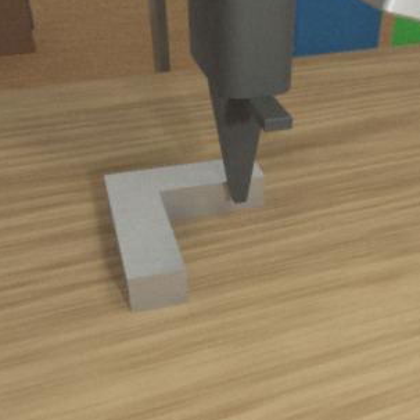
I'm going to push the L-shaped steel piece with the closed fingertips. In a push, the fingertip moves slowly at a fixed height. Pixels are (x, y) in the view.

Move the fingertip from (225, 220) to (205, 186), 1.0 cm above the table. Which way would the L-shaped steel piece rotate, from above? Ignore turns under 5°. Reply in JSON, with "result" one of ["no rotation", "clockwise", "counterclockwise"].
{"result": "counterclockwise"}
